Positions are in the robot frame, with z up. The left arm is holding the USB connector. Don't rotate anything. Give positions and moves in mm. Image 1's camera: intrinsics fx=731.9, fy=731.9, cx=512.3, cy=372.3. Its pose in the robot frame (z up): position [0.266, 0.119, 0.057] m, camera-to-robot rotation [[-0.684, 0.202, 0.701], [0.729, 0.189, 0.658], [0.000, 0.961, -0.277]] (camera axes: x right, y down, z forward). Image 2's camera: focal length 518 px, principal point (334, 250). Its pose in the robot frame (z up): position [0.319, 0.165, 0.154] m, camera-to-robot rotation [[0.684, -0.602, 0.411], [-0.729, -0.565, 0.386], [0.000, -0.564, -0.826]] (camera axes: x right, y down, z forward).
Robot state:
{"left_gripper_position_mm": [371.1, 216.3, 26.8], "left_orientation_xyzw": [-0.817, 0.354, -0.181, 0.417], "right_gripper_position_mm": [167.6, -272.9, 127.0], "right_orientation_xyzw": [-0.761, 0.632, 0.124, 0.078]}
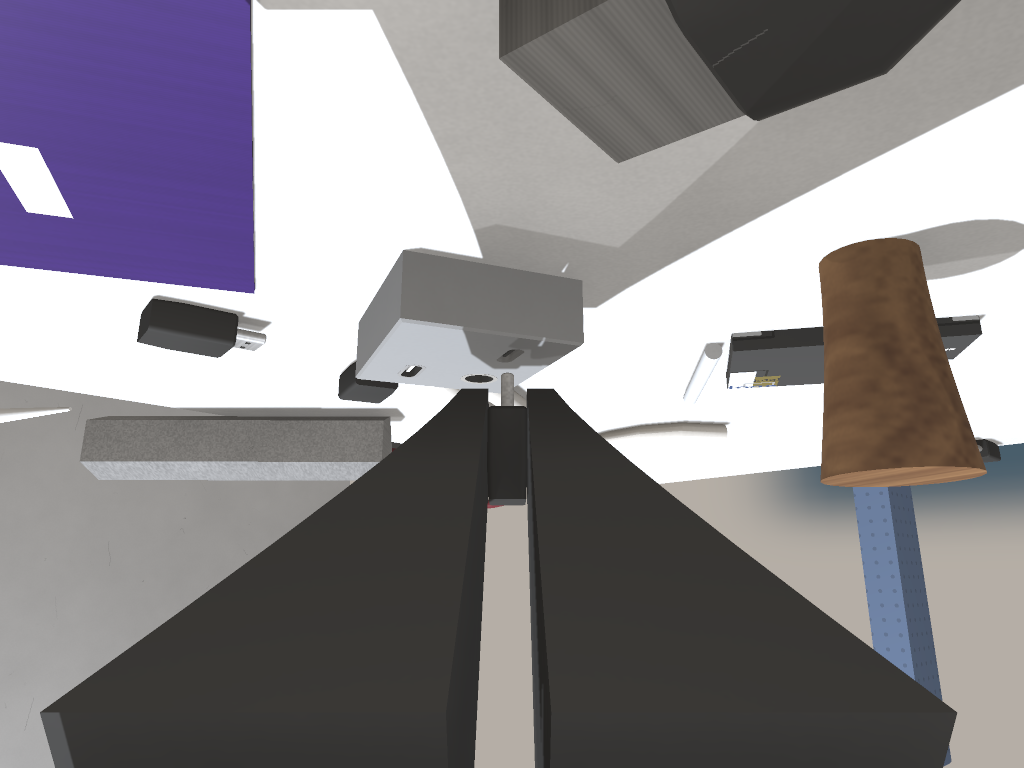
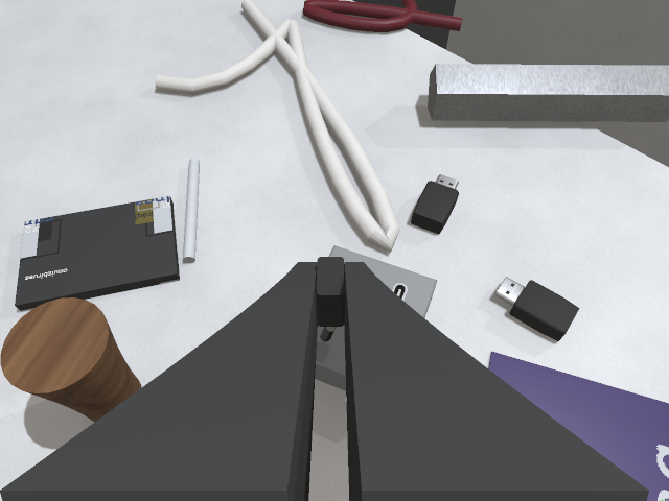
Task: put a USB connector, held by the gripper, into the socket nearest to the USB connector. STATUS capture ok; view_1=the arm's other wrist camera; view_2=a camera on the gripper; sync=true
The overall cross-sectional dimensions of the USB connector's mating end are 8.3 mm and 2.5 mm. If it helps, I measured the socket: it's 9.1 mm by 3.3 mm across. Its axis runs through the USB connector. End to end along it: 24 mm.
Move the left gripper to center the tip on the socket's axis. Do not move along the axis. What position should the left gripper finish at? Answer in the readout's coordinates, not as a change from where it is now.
[370.0, 215.9, 26.8]
